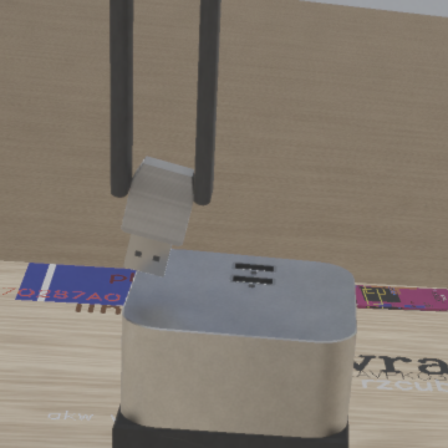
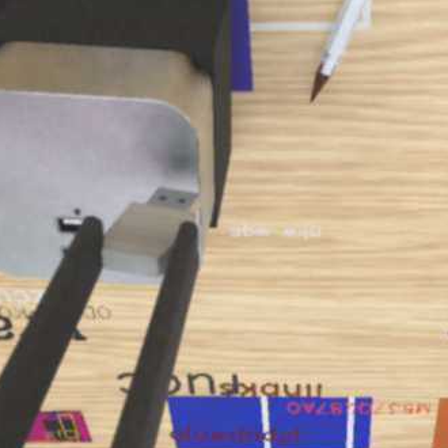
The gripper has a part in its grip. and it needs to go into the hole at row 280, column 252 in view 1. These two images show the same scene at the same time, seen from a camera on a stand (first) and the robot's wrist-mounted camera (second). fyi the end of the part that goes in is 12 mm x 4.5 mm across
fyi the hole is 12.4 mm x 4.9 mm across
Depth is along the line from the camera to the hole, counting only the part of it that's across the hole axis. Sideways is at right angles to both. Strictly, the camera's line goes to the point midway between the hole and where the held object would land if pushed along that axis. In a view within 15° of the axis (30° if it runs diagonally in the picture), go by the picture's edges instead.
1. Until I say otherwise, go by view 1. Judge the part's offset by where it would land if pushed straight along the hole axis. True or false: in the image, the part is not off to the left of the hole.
False
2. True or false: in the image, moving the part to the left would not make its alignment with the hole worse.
False
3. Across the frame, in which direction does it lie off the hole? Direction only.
left
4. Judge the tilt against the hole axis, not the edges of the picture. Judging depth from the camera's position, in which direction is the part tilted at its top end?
Toward the camera's position
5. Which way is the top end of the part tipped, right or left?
It's tipped right.
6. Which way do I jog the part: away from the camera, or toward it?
away
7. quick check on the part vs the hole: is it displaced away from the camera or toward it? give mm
toward the camera, 15.1 mm
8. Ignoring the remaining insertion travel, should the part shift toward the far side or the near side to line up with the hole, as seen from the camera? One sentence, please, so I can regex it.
It should shift toward the far side.
